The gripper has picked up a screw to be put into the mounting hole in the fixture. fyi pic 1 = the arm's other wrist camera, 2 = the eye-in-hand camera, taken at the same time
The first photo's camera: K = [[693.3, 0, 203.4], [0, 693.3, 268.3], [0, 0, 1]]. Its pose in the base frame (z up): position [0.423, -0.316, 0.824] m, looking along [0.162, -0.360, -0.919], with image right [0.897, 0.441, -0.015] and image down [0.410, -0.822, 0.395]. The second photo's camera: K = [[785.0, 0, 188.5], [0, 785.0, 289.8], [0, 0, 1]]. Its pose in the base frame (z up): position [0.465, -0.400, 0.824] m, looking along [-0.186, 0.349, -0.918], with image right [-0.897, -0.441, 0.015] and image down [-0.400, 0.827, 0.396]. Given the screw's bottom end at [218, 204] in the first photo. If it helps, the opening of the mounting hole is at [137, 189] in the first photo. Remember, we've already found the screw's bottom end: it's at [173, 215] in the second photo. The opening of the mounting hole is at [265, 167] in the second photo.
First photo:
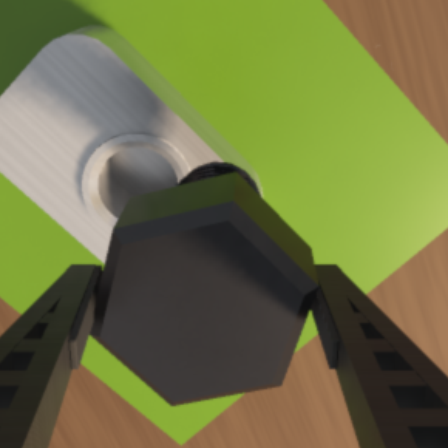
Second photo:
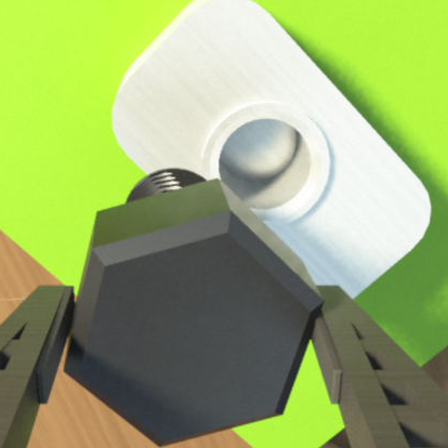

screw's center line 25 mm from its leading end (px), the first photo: [211, 245]
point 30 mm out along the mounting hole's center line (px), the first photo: [122, 230]
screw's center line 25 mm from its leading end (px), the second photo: [180, 262]
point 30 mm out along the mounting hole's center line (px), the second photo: [282, 208]
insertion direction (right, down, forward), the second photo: [-0.01, -0.40, 0.92]
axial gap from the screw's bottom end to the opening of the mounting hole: 23 mm
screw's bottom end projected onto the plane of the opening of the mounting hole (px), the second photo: [173, 183]
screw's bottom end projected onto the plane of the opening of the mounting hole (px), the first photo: [217, 175]

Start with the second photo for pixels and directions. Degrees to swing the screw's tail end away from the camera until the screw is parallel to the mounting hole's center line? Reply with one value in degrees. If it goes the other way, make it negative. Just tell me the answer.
-1

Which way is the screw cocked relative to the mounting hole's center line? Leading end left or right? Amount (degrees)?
3° left
